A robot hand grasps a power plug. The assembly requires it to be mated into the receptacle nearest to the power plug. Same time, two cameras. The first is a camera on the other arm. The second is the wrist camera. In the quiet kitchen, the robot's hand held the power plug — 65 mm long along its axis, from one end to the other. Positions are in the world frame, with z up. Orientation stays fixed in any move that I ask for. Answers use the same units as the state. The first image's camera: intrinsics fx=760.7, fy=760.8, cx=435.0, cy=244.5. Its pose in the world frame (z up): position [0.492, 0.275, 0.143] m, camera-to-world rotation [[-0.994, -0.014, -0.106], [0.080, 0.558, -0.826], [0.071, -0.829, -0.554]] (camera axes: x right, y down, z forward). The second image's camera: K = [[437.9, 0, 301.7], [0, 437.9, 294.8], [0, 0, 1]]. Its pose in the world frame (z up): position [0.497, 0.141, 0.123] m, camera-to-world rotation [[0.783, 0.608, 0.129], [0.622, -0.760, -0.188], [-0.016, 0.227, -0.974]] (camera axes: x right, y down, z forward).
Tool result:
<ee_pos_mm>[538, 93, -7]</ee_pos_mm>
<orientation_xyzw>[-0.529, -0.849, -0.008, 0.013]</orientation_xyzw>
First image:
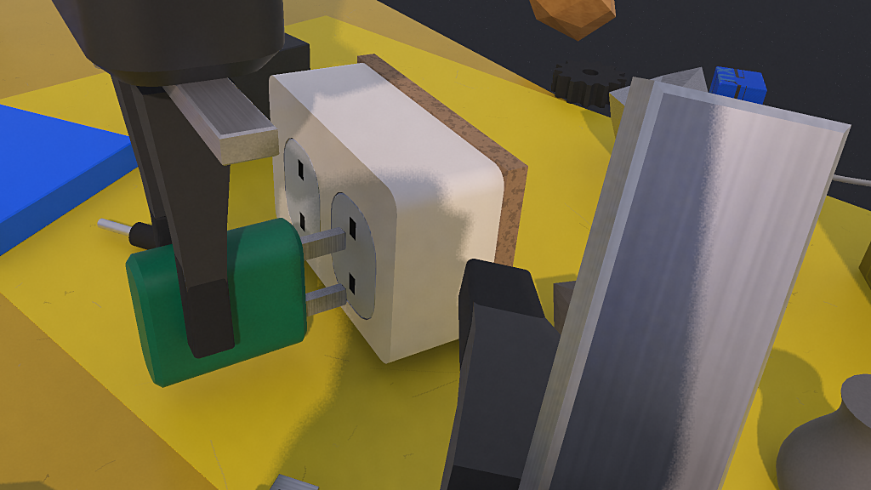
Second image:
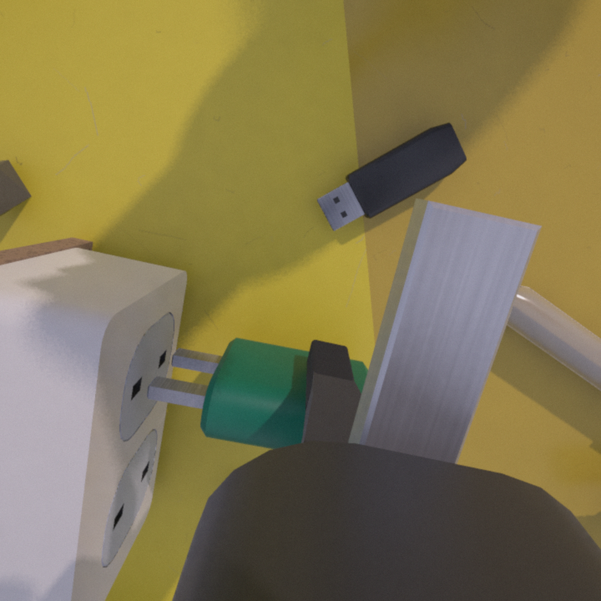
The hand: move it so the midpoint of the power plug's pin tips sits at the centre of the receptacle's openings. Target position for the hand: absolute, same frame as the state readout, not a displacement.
[535, 92, -4]
